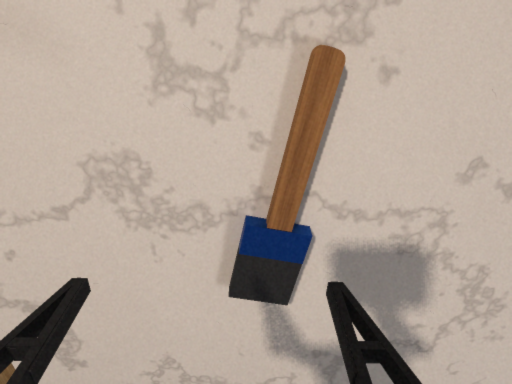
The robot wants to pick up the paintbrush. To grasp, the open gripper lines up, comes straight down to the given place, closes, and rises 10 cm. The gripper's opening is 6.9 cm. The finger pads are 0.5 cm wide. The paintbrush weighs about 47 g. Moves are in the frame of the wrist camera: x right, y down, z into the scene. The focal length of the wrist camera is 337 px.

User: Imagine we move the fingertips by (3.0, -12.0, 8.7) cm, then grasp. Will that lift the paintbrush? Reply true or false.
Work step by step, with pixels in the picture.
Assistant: Open fingertips: (222, 21) and (348, 26)
Their height above the table: 0.4 cm
Way in: clear.
Between the pads: nothing. They close 0.8 cm to the side of it.
Answer: false
